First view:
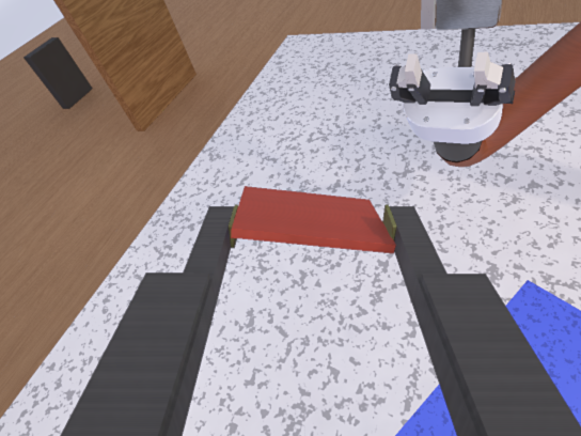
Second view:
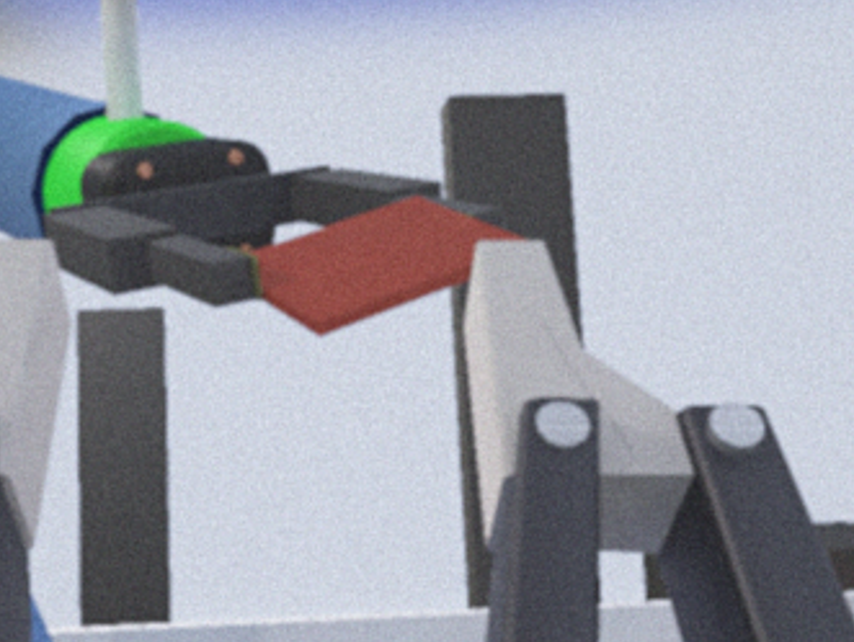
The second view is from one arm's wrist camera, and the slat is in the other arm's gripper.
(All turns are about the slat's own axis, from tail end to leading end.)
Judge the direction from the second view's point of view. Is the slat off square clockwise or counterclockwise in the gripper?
Counterclockwise
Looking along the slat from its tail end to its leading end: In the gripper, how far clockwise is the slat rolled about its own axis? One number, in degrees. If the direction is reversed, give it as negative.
7.2
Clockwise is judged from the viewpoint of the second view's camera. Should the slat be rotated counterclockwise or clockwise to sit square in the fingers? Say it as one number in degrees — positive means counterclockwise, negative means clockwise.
-7.2
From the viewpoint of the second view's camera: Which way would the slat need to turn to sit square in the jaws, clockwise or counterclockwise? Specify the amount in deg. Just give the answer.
Clockwise, 7.2°
